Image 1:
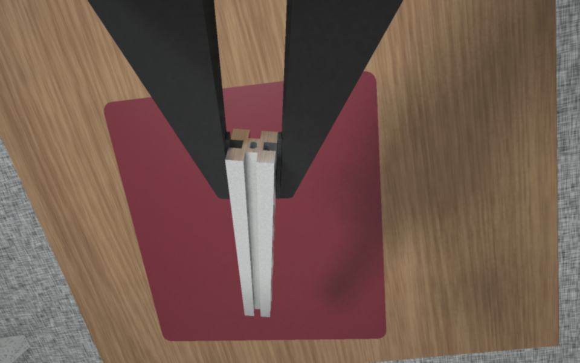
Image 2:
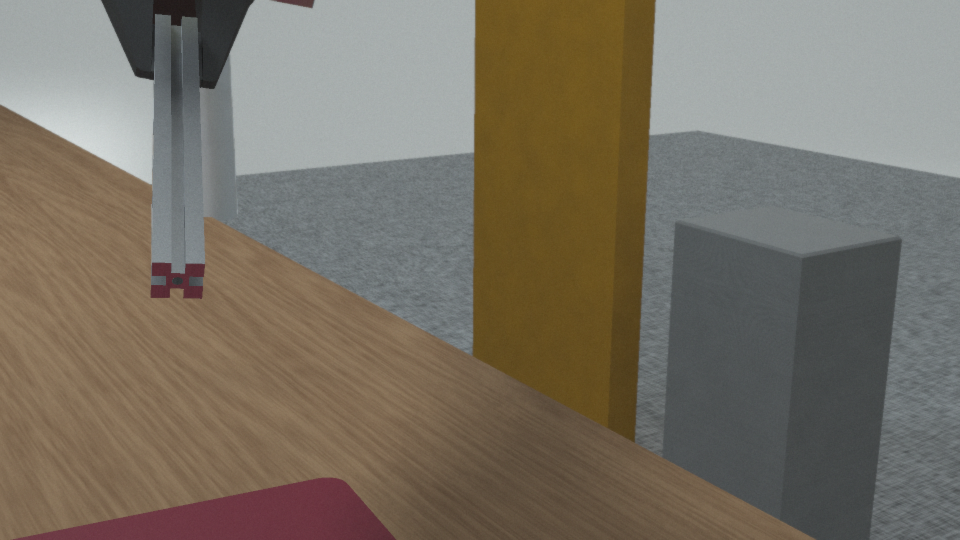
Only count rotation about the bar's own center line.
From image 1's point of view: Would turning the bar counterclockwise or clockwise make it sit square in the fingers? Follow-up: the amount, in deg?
counterclockwise, 6°
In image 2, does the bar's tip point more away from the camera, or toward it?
toward
